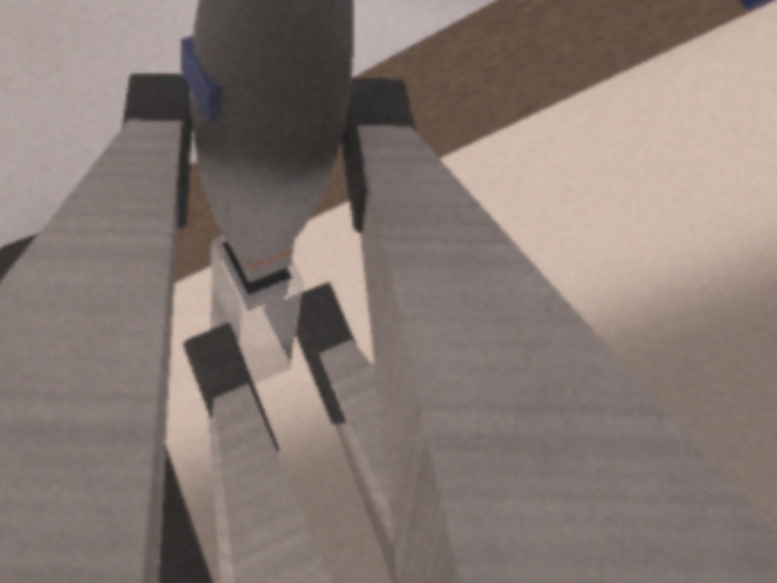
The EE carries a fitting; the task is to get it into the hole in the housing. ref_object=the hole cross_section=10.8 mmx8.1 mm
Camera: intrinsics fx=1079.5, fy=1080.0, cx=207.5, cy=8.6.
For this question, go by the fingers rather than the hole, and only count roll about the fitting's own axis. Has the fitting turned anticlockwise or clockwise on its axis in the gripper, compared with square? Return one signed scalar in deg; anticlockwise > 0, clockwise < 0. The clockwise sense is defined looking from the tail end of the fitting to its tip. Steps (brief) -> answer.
Across its tip, its midline runs from (236, 257) to (276, 241)
Square in the fingers, that would run from (234, 248) to (278, 249)
So it's rolled about 25° anticlockwise
=> 25

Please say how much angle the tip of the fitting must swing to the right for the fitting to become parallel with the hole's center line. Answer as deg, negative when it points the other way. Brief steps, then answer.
Tip at (256, 249)
50 mm back along its center line: (272, 48)
If it were straight, that would be at (271, 49)
The difference has a component of 0.6 px to the right
At about 7.89 px/mm, that's 0.6 / 7.89 = 0.1 mm
Its tail end leans asin(0.1 / 50) = 0° that way
=> 0

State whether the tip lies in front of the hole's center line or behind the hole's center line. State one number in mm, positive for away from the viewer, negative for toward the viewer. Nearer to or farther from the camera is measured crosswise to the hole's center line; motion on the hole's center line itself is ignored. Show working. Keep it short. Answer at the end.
Tip at (256, 249), hole at (256, 260)
Gap along the axis ≈ 21.6 mm
Pushed straight in, it lands at (252, 311)
Its miss has a component of 51.9 px toward the viewer
Scale that way ≈ 5.08 px/mm
Offset = 51.9 / 5.08 = 10.2 mm
=> -10.2

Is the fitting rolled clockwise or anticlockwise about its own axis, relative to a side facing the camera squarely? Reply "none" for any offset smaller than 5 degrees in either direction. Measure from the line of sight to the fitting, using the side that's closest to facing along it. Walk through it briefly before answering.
Across its tip, its midline runs from (236, 257) to (276, 241)
Square to the camera, that would run from (234, 247) to (278, 251)
So it's rolled about 29° anticlockwise
=> Anticlockwise

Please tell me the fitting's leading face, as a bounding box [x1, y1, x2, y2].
[224, 217, 289, 282]

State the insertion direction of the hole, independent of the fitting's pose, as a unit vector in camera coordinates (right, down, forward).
[0.00, 0.67, 0.74]

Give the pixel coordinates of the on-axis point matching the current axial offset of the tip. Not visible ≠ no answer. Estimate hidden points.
(261, 195)
